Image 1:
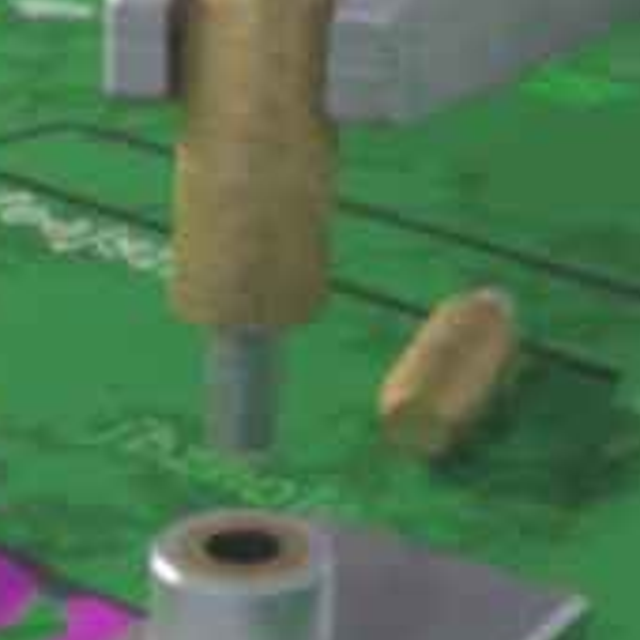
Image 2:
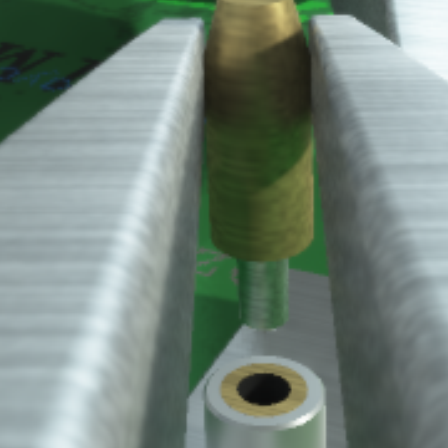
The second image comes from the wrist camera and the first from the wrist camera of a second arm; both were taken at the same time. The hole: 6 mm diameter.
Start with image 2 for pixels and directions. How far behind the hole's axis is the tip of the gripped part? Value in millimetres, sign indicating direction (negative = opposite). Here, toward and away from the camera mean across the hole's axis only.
0.7
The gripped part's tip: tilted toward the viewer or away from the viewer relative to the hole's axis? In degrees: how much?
away, 3 degrees
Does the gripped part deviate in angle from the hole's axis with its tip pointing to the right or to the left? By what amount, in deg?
0 degrees
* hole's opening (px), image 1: (243, 547)
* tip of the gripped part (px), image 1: (242, 451)
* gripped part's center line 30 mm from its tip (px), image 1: (263, 44)
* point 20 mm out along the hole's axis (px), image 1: (253, 295)
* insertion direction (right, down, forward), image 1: [-0.09, 0.94, 0.32]
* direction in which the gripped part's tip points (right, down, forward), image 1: [-0.10, 0.96, 0.27]
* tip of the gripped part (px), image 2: (264, 321)
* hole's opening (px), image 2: (263, 389)
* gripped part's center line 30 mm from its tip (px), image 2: (257, 70)
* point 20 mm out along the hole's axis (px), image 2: (259, 226)
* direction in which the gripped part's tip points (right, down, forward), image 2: [0.05, 0.95, 0.32]
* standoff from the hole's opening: 8.1 mm
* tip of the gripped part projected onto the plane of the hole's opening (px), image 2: (265, 385)
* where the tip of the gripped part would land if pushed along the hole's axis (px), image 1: (238, 551)
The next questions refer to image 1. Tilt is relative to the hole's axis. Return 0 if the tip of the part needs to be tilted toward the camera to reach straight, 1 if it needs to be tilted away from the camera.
1
